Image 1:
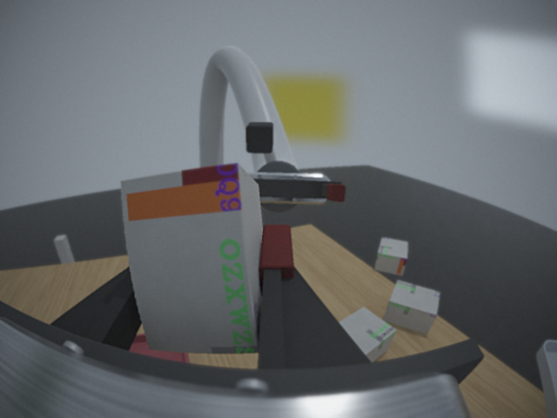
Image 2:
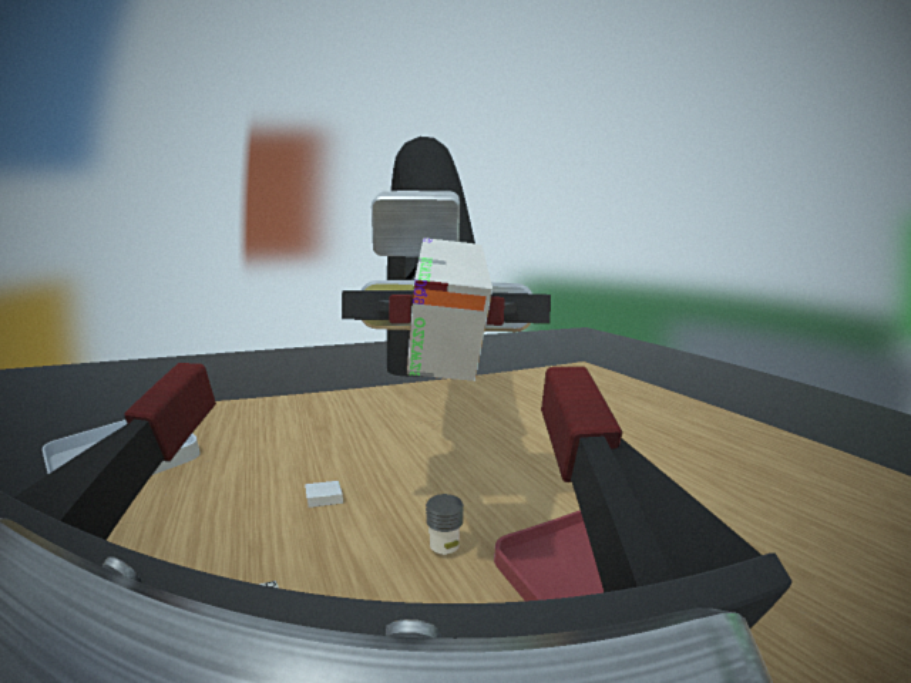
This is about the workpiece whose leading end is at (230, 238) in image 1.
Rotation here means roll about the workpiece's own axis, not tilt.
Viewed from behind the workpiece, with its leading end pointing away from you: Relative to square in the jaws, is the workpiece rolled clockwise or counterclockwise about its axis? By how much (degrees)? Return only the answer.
Counterclockwise, 6 degrees
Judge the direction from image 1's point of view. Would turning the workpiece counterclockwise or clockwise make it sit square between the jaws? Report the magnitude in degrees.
Clockwise, 6 degrees
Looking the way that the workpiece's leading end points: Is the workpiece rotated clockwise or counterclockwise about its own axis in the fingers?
Counterclockwise
